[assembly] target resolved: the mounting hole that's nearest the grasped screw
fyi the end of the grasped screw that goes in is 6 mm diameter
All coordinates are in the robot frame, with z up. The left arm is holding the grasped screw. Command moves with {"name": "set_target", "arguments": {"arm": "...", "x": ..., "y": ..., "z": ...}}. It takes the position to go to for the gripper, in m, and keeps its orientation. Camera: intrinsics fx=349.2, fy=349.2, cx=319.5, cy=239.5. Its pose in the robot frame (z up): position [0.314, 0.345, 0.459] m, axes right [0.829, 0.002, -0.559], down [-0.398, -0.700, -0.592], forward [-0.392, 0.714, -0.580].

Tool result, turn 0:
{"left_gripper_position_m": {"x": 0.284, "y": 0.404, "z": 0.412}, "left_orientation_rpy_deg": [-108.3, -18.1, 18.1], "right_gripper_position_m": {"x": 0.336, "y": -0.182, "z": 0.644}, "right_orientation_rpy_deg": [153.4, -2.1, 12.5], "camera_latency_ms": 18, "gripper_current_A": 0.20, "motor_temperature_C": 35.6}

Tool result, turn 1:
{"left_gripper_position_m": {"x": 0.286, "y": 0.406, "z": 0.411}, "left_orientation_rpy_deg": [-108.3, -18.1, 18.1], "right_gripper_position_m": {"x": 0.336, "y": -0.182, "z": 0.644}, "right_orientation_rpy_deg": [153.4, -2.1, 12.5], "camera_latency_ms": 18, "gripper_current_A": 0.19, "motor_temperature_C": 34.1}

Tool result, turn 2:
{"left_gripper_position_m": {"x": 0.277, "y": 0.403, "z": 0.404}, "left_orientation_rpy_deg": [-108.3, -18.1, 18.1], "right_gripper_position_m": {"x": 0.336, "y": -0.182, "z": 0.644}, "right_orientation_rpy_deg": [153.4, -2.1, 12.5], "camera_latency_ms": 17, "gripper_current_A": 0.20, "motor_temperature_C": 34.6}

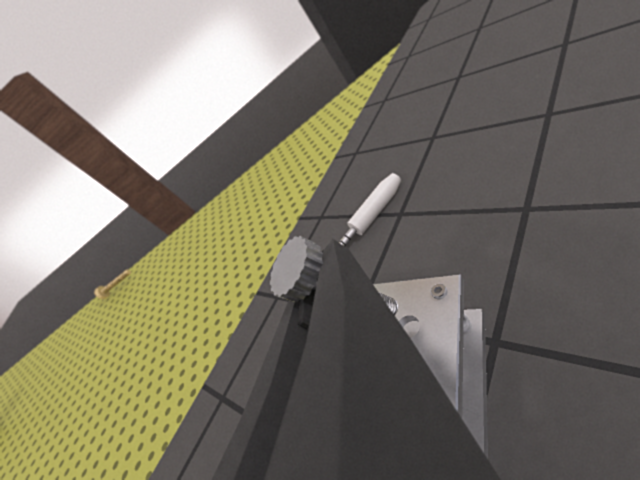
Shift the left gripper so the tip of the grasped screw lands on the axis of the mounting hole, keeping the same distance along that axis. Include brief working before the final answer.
Now at {"x": 0.277, "y": 0.403, "z": 0.404}
Move by {"x": 0.001, "y": -0.002, "z": 0.000}
x: 0.277 + 0.001 = 0.278
y: 0.403 - 0.002 = 0.401
z: 0.404 + 0.000 = 0.404
So: {"name": "set_target", "arguments": {"arm": "left", "x": 0.278, "y": 0.401, "z": 0.404}}
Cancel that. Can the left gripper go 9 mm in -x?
{"name": "set_target", "arguments": {"arm": "left", "x": 0.268, "y": 0.403, "z": 0.404}}
